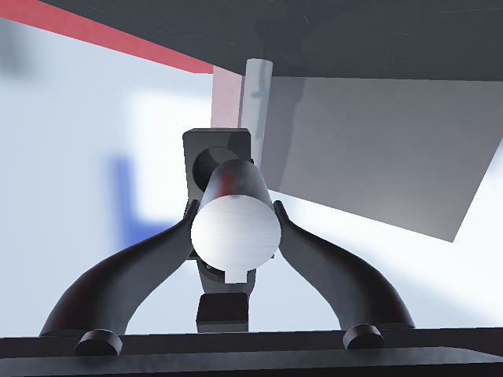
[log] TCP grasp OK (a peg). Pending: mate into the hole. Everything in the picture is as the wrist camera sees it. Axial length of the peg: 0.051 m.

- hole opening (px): [218, 172]
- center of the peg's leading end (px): [237, 185]
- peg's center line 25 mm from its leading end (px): [236, 204]
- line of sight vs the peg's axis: 20°
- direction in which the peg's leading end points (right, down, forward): [-0.04, -0.35, 0.94]
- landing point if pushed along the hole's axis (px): [237, 173]
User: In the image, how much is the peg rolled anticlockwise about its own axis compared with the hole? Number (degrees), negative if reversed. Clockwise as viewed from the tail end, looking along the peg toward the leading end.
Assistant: -1
